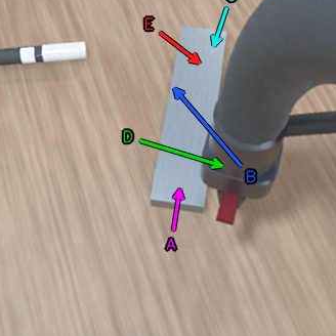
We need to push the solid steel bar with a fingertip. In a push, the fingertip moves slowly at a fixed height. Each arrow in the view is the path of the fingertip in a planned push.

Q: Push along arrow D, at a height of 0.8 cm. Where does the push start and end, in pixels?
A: From (140, 141) to (221, 165)

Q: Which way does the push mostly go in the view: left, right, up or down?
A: right

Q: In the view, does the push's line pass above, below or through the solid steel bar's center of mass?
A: Below it

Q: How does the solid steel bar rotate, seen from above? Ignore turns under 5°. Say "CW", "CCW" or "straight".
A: CCW
